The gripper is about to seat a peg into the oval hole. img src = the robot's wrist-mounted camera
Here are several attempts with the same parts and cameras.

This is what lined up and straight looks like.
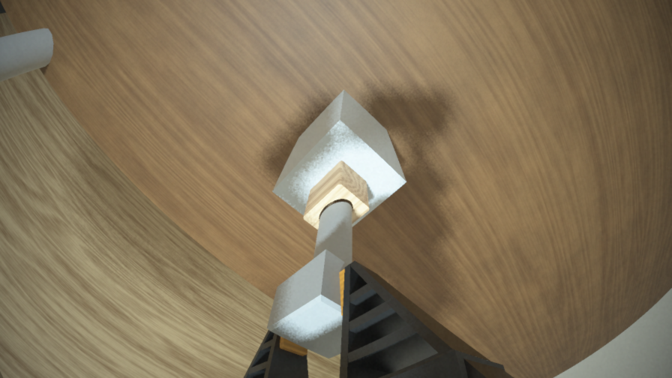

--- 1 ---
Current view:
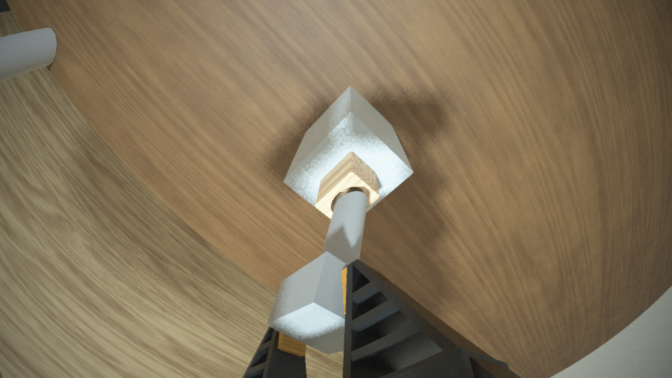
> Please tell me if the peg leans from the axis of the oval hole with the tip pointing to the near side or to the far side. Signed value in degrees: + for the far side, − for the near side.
-7.1

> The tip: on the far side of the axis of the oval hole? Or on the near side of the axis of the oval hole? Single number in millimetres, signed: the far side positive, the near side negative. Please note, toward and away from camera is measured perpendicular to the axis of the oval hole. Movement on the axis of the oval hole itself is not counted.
-4.2

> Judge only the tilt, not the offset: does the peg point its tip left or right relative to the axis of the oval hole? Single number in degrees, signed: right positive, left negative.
7.3

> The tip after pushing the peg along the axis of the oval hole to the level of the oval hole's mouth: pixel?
(350, 193)

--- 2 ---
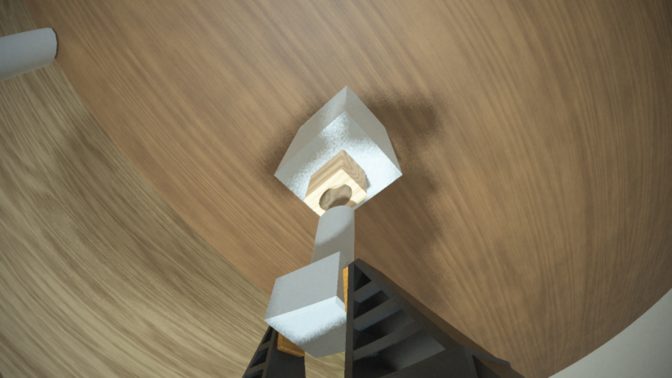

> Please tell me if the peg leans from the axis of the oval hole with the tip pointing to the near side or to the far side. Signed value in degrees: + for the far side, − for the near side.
0.8

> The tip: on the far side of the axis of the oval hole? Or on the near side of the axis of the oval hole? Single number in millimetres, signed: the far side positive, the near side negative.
3.3

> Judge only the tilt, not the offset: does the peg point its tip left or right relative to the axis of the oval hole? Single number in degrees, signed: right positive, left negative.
0.9

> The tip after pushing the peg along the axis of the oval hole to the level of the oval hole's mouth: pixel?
(337, 204)

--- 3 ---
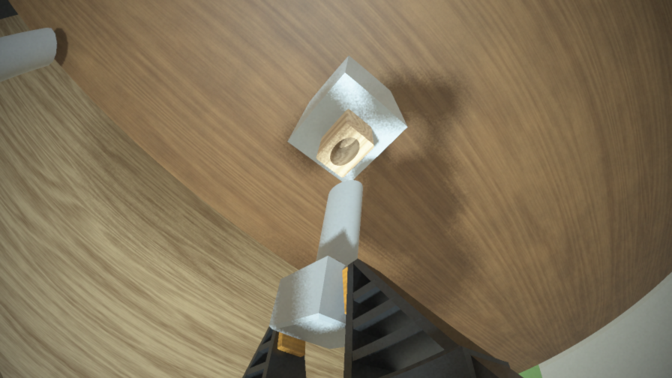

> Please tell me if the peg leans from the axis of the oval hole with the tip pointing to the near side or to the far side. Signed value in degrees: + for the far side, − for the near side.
-11.0

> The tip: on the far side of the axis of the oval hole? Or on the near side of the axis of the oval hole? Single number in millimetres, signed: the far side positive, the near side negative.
3.0

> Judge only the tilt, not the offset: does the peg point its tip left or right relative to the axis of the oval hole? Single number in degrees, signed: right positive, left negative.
2.5

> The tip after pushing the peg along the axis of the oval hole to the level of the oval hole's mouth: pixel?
(347, 157)

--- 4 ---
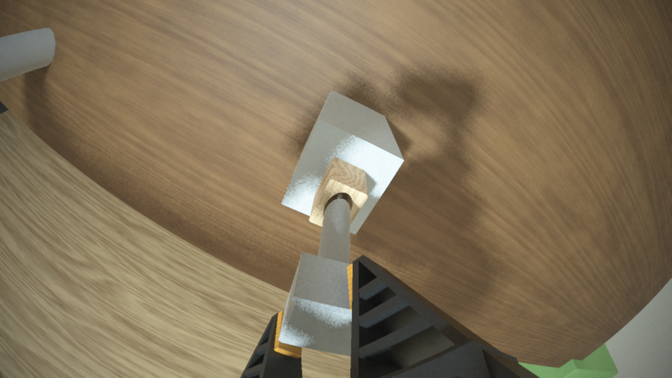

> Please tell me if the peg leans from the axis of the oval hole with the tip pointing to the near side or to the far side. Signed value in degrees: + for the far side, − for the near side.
0.0

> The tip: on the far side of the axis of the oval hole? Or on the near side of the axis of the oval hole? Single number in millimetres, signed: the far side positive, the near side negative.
0.1

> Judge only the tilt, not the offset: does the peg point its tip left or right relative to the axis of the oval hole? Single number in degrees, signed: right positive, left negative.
0.0

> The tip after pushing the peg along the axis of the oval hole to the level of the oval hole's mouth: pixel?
(337, 209)

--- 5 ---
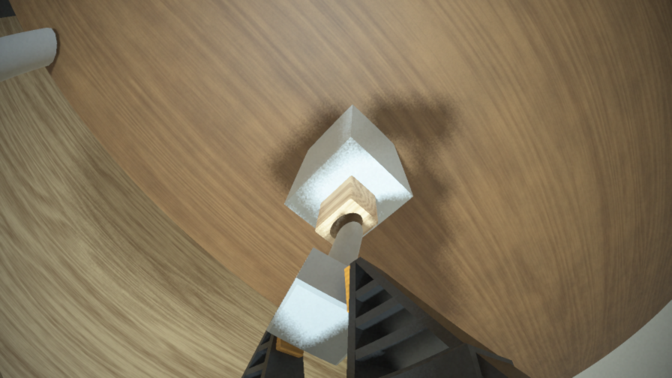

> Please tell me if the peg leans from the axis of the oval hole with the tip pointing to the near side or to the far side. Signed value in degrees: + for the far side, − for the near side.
10.9

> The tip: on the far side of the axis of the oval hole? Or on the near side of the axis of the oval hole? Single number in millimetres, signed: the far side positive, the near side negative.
2.1

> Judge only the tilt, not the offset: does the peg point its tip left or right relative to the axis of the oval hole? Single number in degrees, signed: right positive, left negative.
7.1

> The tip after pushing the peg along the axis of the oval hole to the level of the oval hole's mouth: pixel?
(349, 230)

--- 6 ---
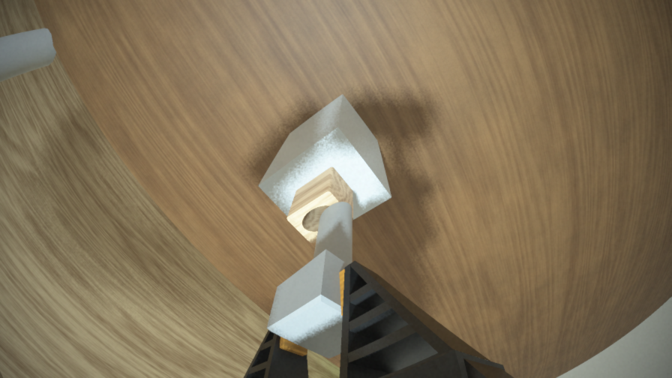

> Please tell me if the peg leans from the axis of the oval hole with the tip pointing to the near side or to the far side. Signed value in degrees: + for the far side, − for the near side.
0.0

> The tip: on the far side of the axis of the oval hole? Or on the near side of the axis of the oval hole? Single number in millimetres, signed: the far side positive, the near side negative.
-3.5

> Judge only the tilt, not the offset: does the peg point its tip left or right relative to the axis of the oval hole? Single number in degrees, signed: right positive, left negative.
0.0

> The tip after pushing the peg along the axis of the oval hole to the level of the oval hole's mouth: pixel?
(335, 214)

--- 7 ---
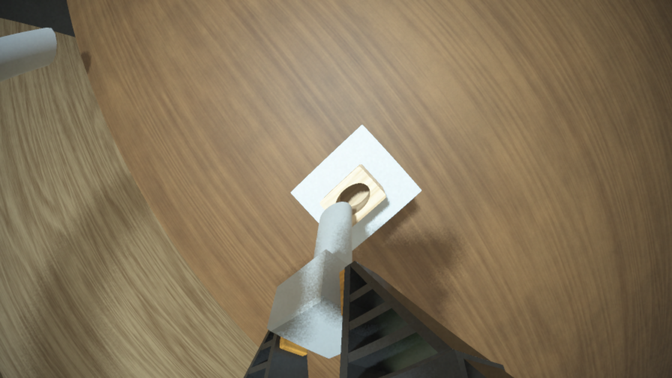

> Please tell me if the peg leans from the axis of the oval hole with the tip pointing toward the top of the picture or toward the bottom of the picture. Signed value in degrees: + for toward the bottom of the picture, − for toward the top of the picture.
-21.2

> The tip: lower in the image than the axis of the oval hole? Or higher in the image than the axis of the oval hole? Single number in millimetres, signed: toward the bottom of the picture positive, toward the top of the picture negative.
6.3

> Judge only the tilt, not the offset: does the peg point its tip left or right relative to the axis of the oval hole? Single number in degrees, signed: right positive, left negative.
-3.6

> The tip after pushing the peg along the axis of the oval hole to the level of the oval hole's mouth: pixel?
(336, 213)
